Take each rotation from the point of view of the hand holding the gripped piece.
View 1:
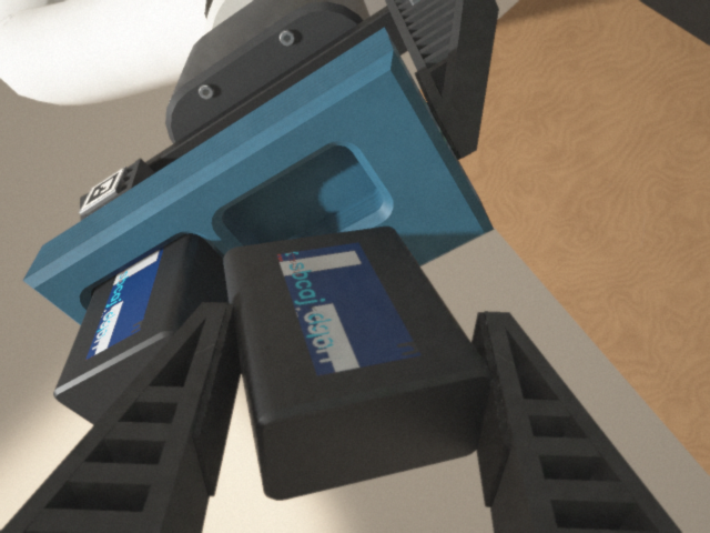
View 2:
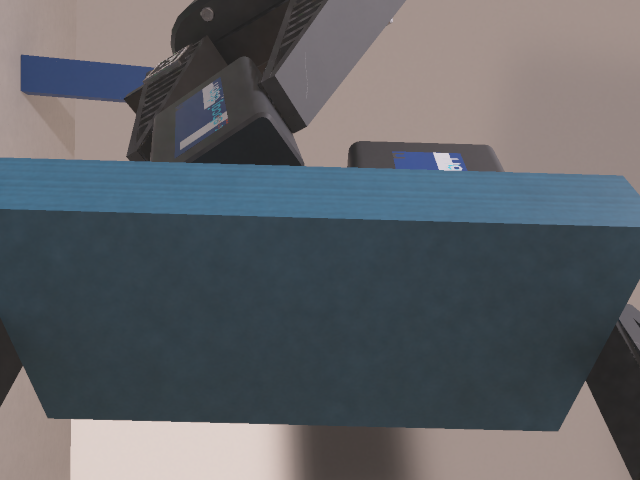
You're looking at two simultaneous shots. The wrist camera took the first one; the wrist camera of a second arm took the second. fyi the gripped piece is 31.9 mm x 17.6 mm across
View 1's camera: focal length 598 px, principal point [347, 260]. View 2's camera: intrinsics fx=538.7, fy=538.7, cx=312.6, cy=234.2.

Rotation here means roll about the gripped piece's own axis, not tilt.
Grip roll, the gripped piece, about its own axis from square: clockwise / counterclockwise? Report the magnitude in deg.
Counterclockwise, 1°
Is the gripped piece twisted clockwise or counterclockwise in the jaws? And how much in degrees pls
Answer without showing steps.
Counterclockwise, 1°
